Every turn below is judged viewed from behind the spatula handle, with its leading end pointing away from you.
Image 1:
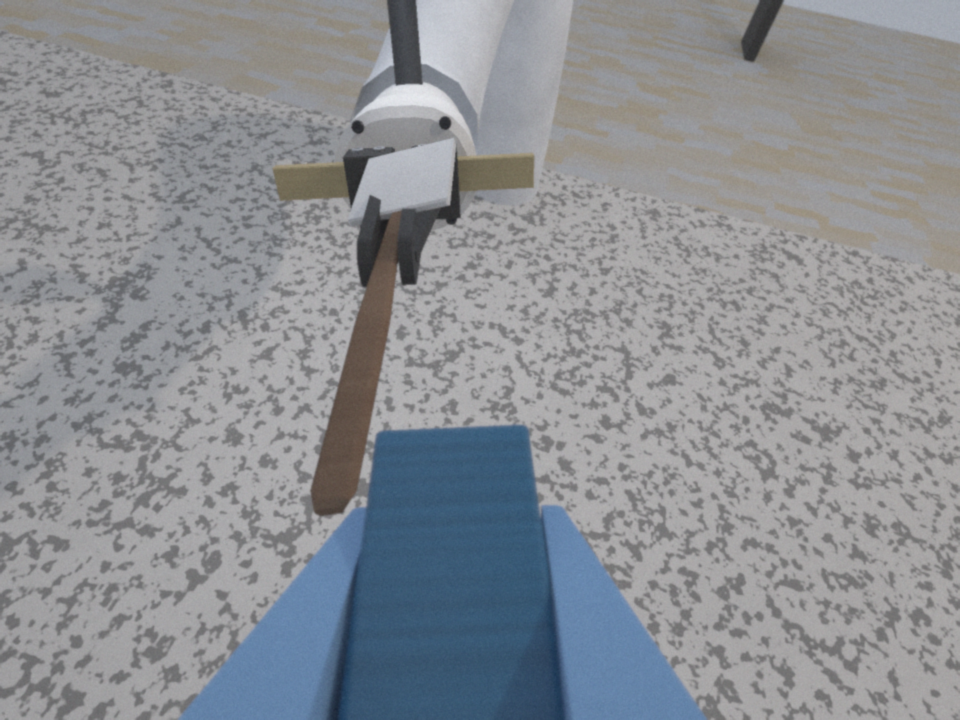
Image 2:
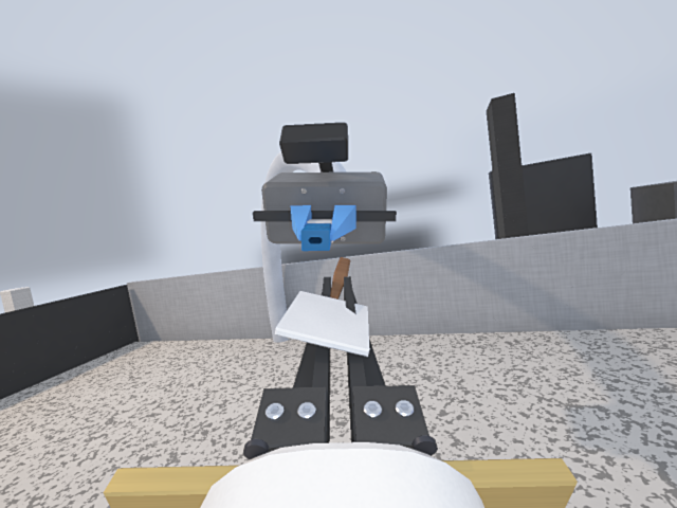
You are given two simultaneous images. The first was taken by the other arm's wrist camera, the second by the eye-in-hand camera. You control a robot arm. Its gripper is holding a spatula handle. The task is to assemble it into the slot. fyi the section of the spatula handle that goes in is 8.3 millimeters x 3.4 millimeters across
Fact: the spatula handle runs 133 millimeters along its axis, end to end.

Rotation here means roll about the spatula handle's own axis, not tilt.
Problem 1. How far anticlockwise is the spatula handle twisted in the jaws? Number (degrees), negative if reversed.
-13
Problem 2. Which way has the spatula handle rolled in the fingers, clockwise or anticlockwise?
Clockwise
